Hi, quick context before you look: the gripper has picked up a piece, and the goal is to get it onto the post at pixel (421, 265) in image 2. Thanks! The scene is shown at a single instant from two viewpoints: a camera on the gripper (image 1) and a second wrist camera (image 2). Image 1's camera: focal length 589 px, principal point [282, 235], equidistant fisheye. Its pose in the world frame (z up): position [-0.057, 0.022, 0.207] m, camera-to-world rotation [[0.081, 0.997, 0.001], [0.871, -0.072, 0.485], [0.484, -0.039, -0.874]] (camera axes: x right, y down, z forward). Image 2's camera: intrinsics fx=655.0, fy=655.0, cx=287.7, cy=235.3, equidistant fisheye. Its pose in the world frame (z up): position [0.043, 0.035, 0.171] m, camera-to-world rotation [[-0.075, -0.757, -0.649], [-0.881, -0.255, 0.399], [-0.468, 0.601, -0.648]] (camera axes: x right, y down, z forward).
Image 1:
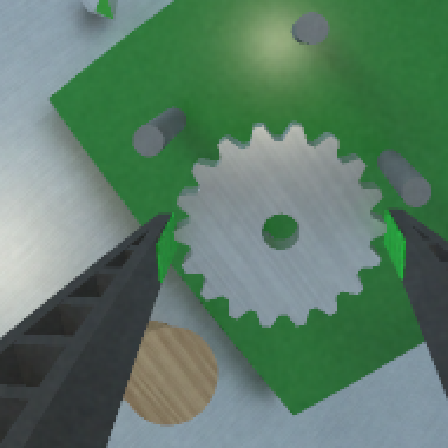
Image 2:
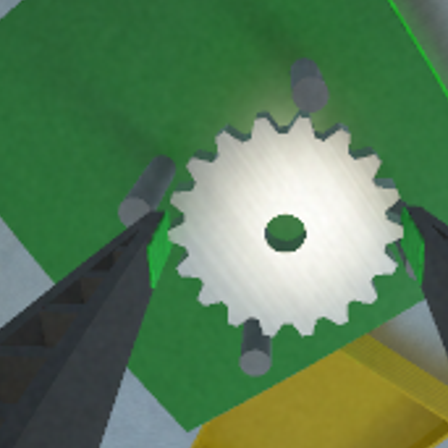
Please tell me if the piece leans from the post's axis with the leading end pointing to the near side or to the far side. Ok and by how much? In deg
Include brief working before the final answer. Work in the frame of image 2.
If it were straight, the piece would be seen about 20° from end-on
It's seen about 20° from end-on
Its back end leans 20 - 20 = 0°
So: 0 degrees
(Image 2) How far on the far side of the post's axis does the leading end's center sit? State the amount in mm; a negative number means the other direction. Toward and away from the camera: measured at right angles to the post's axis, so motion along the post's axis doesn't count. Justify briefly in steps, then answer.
Image 2: leading end at [286, 221], post at [421, 265]
Image 1: leading end at [279, 222], post at [148, 141]
Let g be the gap along the axis, d the offset away from image 2's camera, and s the offset to the right in image 2
s ≈ -31.7 mm
In image 2 it looks -24.2 mm out along the axis: 0.46 g + 0.88 d + 0.16 s = -24.2
In image 1 it looks 39.8 mm across the axis (down is positive): -0.94 d - 0.33 s = 39.8
Solving: g = 18.1 mm, d = -31.2 mm
So: -31.2
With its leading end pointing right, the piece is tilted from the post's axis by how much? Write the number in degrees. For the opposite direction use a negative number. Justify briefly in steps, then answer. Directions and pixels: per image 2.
Leading end at [286, 221]
10 mm back along its center line: [285, 236]
If it were straight, that would be at [286, 236]
The difference has a component of 1.1 px left
At about 4.25 px/mm, that's 1.1 / 4.25 = 0.3 mm
Its back end leans asin(0.3 / 10) = 2° that way, so its leading end points right
So: 2
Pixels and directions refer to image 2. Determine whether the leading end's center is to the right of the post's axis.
No
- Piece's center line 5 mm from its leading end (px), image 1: [280, 228]
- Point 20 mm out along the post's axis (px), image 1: [132, 153]
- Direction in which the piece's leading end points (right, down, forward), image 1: [-0.04, -0.32, 0.95]
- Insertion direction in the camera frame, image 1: [-0.01, -0.32, 0.95]
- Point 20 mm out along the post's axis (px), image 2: [436, 296]
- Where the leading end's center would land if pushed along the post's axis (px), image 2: [285, 198]
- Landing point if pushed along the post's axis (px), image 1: [279, 204]
